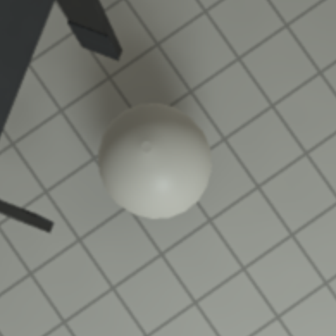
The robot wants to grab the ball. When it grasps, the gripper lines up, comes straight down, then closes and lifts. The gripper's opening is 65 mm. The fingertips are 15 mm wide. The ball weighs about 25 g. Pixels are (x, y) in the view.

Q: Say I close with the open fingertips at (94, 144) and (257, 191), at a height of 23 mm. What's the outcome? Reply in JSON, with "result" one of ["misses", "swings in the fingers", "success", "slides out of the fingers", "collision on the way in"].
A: {"result": "success"}
